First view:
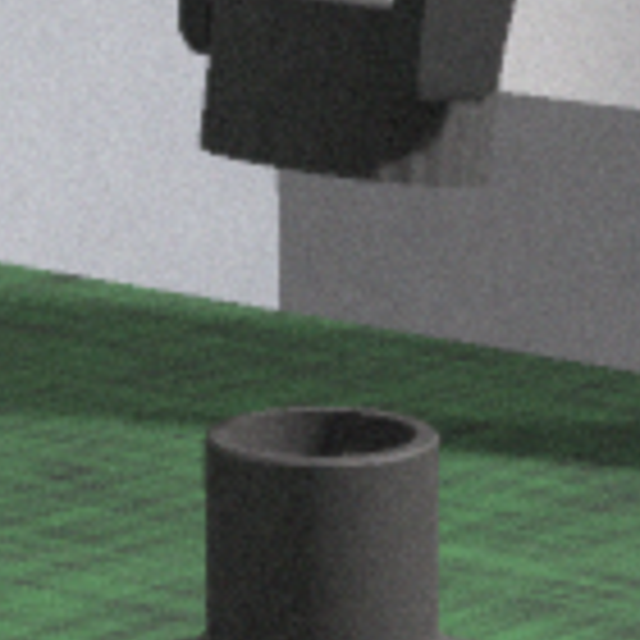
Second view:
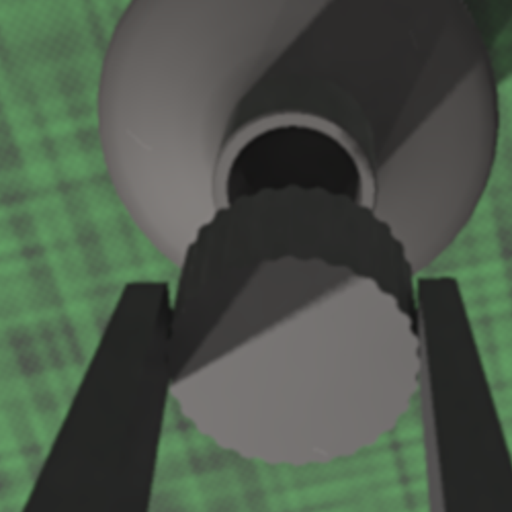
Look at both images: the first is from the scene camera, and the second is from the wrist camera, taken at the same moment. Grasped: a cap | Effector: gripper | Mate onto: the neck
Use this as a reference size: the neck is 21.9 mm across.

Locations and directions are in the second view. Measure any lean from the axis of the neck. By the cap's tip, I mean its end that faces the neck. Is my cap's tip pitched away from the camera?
No.
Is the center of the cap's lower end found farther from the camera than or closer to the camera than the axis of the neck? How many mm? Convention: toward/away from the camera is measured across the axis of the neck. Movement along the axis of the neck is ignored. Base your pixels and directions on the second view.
3 mm farther
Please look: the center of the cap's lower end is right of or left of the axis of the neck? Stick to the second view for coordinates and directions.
right
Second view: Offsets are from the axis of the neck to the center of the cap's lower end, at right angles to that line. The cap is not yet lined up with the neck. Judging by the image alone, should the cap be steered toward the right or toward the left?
Toward the left
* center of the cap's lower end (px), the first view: (343, 165)
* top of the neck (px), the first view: (321, 433)
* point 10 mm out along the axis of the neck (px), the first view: (321, 328)
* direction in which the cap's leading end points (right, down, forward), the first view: [-0.13, 0.97, 0.19]
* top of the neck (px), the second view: (294, 191)
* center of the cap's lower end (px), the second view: (297, 289)
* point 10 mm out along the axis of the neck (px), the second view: (292, 217)
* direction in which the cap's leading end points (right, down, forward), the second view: [-0.05, -0.56, 0.83]
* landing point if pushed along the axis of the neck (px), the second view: (302, 215)
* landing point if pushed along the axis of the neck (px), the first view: (343, 425)
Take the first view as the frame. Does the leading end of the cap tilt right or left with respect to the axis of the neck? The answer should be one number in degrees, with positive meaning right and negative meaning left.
-7
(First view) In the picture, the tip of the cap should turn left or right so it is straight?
right
